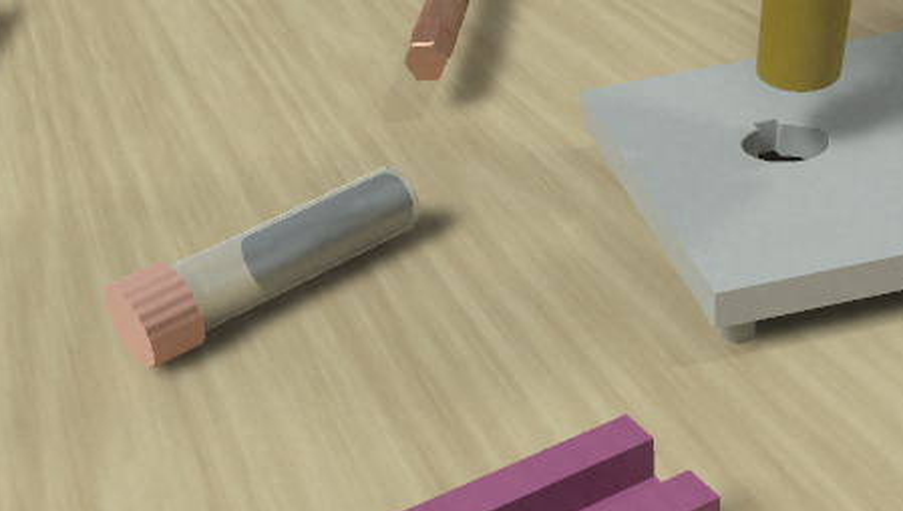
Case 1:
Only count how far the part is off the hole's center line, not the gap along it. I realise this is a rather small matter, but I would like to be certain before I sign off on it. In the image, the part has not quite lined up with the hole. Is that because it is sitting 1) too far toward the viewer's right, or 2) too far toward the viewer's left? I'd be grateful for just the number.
1

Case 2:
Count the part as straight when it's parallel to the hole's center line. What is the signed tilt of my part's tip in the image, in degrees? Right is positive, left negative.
-4°

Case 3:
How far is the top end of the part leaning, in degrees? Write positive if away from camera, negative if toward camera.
-8°

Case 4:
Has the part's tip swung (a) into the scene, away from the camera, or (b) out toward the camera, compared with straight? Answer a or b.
a

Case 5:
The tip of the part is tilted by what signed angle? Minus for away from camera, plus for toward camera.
-8°
